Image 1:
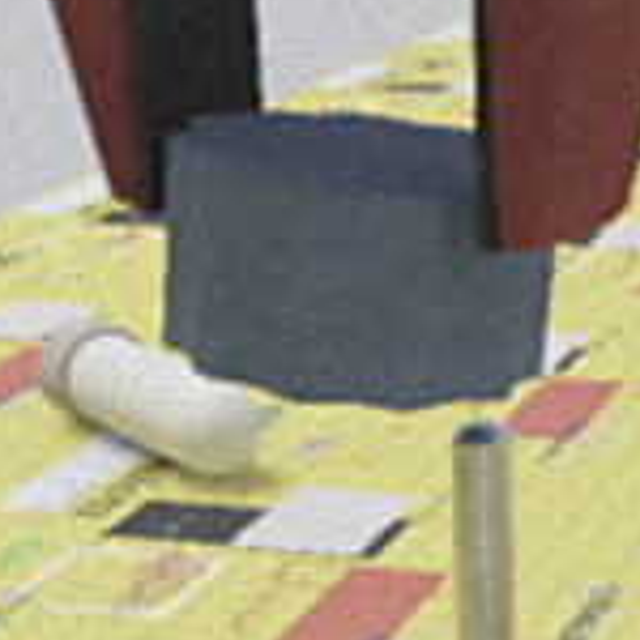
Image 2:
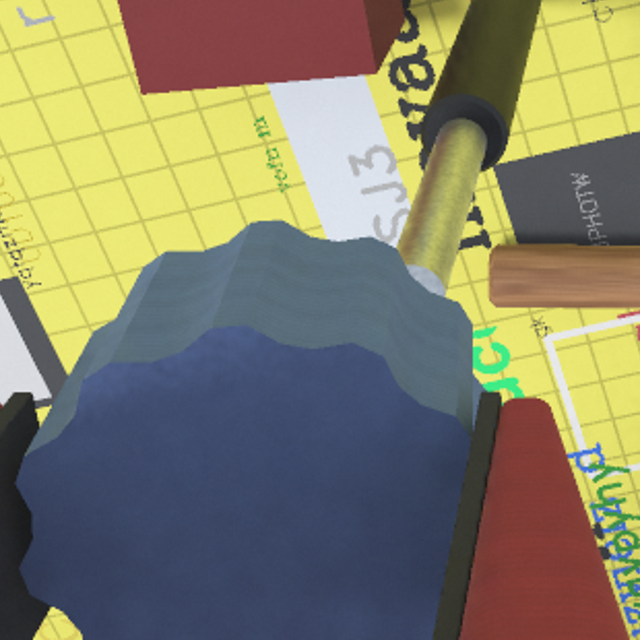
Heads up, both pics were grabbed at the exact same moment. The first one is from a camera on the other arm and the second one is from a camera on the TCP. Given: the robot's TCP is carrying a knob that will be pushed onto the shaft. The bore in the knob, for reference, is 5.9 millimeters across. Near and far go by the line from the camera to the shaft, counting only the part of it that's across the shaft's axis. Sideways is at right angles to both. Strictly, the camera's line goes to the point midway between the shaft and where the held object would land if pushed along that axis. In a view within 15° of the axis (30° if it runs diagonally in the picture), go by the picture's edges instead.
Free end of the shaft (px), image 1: [481, 422]
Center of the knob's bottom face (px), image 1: [353, 351]
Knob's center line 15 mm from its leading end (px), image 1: [366, 180]
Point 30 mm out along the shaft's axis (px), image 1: [473, 76]
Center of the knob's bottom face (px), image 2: [290, 400]
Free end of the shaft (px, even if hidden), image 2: [410, 300]
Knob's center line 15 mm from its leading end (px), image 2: [264, 509]
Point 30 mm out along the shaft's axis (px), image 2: [337, 527]
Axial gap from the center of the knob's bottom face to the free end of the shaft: 6.7 mm
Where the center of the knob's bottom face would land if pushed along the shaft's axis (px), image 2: [309, 357]
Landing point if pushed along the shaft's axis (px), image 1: [357, 425]

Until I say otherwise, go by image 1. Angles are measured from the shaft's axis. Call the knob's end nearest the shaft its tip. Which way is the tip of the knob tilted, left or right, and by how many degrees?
Left, 7 degrees

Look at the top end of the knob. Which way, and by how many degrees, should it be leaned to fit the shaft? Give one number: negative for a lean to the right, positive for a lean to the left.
+7°

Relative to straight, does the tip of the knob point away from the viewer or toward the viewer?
away

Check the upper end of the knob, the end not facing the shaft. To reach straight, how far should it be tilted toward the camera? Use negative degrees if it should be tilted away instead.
-2°
